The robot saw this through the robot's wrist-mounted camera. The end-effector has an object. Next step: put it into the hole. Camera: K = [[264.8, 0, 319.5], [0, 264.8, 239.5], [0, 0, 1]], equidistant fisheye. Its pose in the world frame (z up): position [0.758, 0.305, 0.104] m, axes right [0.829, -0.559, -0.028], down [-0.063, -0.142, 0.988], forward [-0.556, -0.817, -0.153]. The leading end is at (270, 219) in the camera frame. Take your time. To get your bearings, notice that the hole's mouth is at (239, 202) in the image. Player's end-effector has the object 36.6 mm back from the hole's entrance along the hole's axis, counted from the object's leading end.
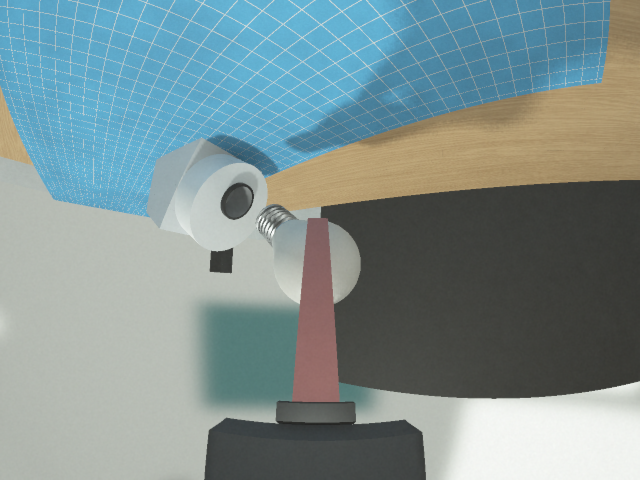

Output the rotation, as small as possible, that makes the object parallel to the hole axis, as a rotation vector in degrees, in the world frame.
[7, 6, -11]
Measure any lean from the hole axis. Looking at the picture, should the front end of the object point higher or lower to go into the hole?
lower
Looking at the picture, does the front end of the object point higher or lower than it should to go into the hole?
higher
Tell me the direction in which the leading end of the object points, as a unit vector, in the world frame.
[-0.81, -0.10, -0.58]
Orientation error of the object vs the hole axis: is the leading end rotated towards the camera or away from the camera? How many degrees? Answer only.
away, 12°
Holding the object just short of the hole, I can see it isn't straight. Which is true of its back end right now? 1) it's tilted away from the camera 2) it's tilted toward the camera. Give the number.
2
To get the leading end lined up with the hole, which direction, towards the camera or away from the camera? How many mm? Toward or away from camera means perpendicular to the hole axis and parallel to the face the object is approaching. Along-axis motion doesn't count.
towards, 0.5 mm
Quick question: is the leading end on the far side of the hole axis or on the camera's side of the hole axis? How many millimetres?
far side, 0.5 mm
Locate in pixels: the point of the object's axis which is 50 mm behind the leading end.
(310, 257)
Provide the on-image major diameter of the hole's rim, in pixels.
33 px
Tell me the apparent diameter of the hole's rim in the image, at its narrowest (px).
23 px
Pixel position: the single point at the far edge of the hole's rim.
(248, 208)
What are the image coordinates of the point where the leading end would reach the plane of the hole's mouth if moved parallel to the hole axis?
(240, 200)
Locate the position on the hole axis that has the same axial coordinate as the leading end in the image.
(268, 221)
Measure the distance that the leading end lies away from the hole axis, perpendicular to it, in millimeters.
2.2 mm
